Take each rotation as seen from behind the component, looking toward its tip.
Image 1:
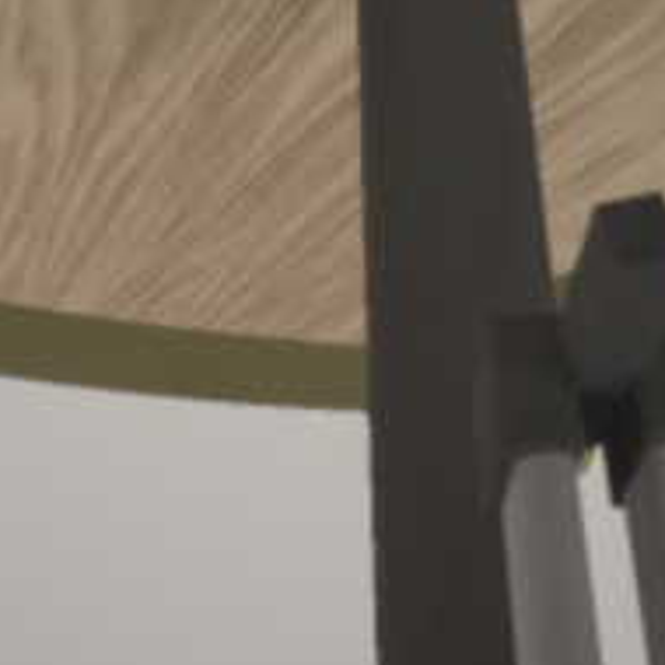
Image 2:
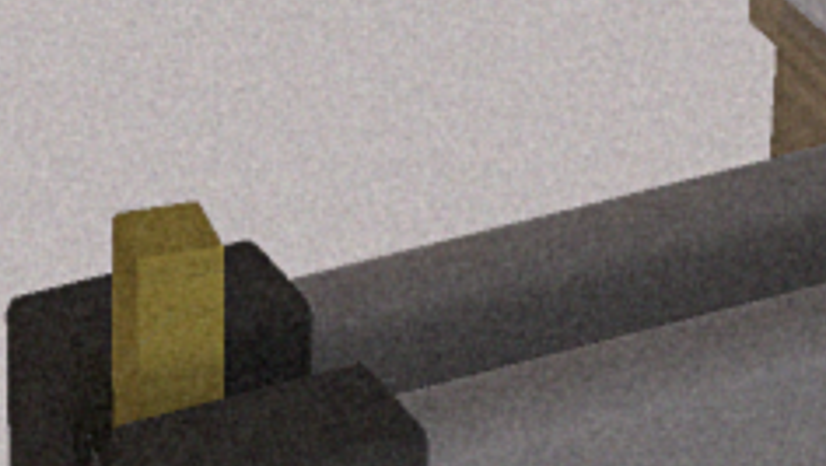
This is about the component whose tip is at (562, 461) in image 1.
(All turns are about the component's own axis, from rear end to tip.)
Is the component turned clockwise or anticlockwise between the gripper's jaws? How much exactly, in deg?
9 degrees anticlockwise

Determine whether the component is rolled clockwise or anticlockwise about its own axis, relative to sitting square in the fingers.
anticlockwise

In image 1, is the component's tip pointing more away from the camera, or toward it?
away
